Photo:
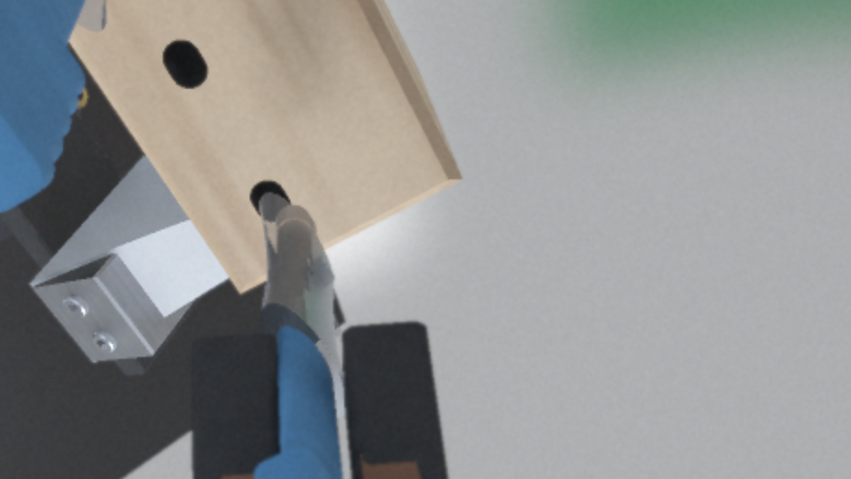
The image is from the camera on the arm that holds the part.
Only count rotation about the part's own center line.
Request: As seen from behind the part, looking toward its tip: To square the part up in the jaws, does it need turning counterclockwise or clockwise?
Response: Clockwise
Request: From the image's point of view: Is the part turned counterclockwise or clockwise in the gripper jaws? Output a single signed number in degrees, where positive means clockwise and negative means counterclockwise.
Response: -25
